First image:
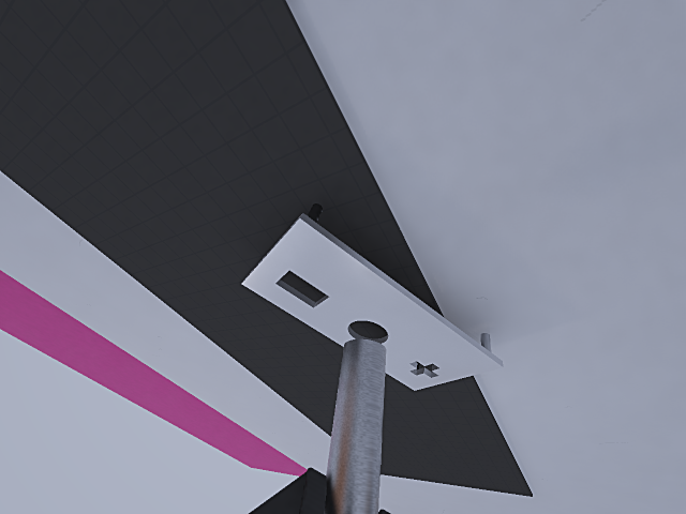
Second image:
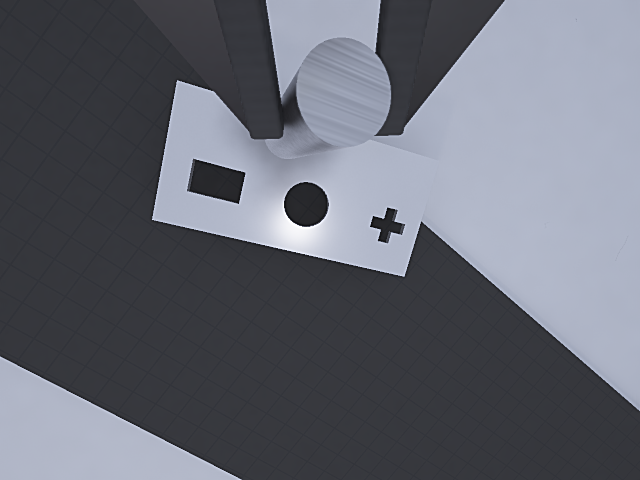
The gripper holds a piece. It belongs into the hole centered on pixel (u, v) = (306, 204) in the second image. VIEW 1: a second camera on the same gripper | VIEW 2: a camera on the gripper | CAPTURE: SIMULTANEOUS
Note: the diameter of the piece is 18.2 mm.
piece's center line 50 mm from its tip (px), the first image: (351, 493)
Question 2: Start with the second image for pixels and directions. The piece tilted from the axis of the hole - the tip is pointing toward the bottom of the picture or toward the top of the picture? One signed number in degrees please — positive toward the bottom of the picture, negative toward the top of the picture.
-4
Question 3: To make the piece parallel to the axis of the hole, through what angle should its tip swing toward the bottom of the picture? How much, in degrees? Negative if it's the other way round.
+4
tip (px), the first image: (364, 348)
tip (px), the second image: (287, 135)
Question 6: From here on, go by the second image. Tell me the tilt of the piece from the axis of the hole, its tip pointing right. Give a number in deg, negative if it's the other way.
-9
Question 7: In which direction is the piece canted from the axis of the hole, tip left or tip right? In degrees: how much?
left, 9°
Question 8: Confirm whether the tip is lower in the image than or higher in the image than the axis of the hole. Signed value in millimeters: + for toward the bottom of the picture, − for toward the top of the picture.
-29
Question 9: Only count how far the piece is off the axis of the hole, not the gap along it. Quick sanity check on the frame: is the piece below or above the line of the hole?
Above
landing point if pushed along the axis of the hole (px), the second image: (286, 145)
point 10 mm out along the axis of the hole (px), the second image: (308, 205)
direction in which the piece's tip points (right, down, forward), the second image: [-0.28, -0.23, 0.93]
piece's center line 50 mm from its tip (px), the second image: (319, 112)
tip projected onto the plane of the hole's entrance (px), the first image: (375, 300)
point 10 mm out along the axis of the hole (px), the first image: (364, 348)
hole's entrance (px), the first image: (367, 332)
